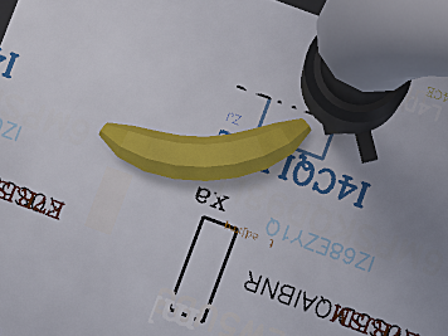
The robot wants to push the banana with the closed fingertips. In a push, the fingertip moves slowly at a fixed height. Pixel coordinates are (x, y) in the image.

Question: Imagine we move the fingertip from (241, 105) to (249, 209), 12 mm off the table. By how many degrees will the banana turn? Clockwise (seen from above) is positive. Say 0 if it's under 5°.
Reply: 54
